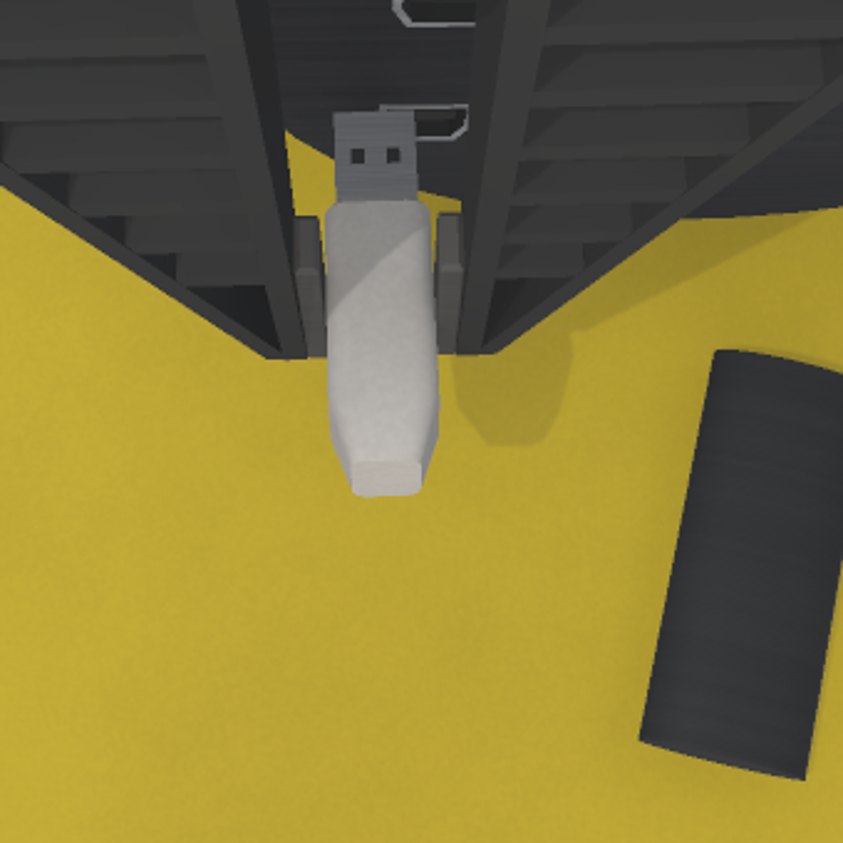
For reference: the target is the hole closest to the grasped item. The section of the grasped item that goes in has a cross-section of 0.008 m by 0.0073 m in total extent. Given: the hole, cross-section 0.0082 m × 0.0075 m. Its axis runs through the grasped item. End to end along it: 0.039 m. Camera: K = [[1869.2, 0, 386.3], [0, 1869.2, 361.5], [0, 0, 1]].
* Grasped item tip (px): (374, 131)
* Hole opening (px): (425, 122)
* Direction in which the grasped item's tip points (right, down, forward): [-0.03, -0.87, 0.50]
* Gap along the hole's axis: 2.0 mm
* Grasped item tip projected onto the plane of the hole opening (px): (373, 112)
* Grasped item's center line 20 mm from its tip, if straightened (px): (381, 320)
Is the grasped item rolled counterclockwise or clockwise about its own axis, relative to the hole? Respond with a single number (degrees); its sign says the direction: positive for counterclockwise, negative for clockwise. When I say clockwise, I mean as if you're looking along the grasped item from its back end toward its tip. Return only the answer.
3
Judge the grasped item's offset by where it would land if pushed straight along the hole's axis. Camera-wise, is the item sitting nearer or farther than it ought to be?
nearer
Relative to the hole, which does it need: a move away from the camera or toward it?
away
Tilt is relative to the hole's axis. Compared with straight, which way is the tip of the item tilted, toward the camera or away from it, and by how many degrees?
Away from the camera, 14°
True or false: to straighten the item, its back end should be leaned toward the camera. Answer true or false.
false
